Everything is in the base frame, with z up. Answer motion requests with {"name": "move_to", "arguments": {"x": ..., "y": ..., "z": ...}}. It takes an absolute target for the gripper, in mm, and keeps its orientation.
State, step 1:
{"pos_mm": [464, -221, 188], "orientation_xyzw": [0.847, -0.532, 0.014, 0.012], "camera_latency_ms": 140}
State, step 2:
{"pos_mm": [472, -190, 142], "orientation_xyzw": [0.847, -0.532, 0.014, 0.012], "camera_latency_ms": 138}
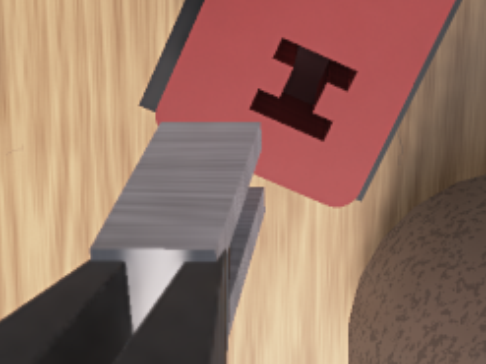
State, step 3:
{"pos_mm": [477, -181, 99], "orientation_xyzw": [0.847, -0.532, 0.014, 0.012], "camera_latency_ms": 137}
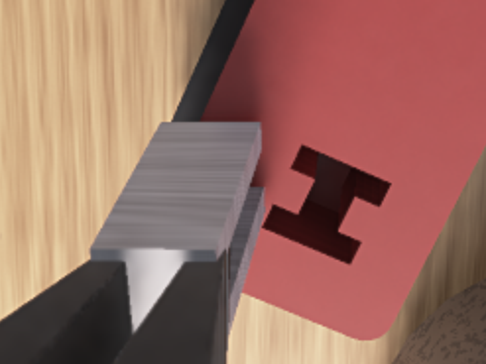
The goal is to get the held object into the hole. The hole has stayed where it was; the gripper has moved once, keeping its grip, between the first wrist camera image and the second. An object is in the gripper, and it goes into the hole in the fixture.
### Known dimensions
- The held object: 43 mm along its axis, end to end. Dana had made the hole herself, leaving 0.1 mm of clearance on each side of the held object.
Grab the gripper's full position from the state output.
[477, -181, 99]

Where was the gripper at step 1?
[464, -221, 188]
